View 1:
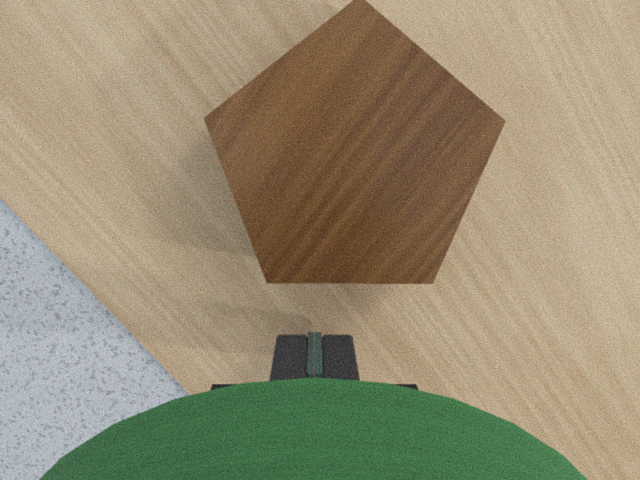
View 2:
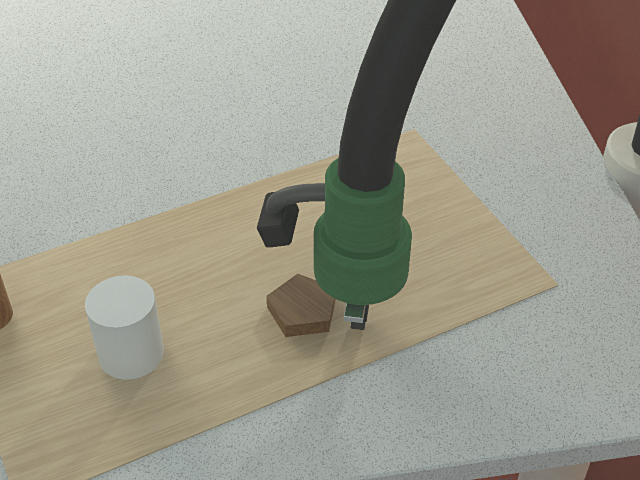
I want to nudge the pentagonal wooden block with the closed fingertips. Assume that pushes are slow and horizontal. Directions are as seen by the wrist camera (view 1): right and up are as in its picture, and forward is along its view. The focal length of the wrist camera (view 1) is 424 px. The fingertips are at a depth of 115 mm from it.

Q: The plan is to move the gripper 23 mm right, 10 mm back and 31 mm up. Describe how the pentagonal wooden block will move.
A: It slides, and turns counterclockwise by about 15° (seen from above).
